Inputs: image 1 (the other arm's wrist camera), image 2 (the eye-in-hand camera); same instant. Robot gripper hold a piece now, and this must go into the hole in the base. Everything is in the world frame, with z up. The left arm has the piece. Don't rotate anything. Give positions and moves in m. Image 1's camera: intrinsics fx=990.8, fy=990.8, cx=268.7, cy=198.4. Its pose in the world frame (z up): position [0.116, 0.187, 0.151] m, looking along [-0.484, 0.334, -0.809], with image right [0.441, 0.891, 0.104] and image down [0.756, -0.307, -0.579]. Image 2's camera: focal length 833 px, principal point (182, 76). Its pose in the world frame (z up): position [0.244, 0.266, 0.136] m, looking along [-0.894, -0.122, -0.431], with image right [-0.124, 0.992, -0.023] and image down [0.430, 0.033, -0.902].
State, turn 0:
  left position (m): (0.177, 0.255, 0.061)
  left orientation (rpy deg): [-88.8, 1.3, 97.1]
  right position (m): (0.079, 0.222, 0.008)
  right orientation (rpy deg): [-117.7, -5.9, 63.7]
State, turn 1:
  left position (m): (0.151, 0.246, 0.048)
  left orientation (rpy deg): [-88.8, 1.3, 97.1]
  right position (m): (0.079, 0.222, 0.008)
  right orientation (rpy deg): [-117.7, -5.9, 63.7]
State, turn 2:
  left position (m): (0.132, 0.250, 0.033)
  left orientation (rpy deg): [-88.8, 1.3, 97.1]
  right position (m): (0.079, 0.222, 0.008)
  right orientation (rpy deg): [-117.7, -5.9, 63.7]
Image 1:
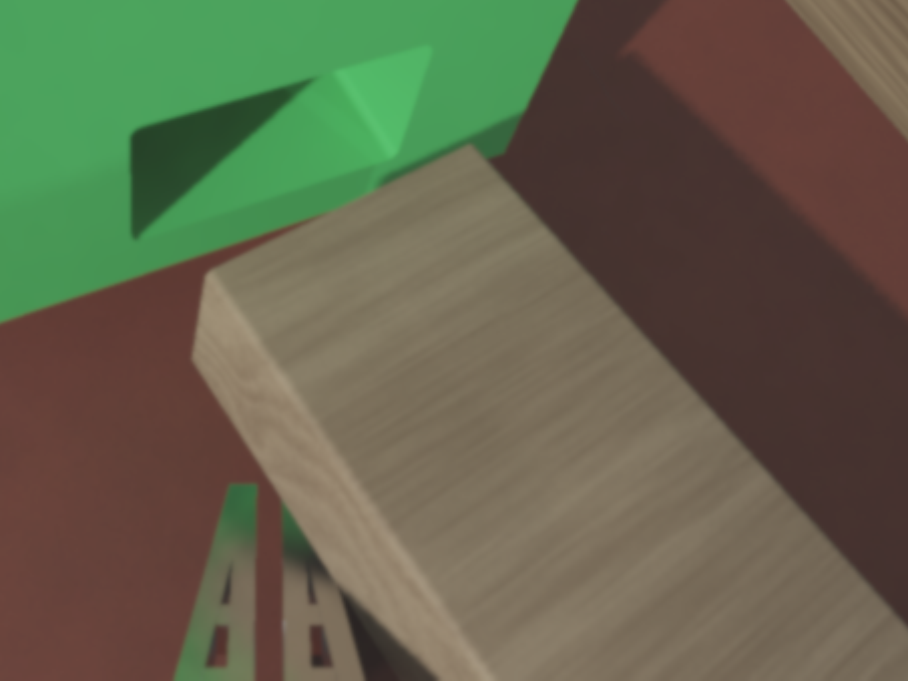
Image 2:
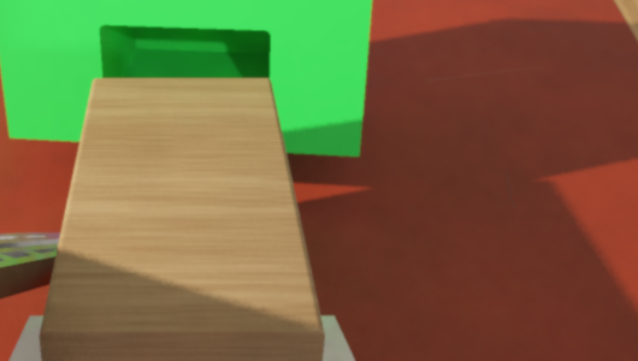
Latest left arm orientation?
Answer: [-88.8, 1.3, 97.1]
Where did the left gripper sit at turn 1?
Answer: (0.151, 0.246, 0.048)
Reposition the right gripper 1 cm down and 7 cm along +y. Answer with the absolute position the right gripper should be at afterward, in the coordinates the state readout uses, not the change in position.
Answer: (0.079, 0.292, -0.002)
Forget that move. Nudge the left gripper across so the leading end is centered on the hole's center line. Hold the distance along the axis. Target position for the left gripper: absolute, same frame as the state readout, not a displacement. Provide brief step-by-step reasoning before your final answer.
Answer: Now at (0.132, 0.250, 0.033)
Move by (0.000, -0.001, 0.006)
x: 0.132 + 0.000 = 0.132
y: 0.250 - 0.001 = 0.249
z: 0.033 + 0.006 = 0.039
=> (0.132, 0.249, 0.039)
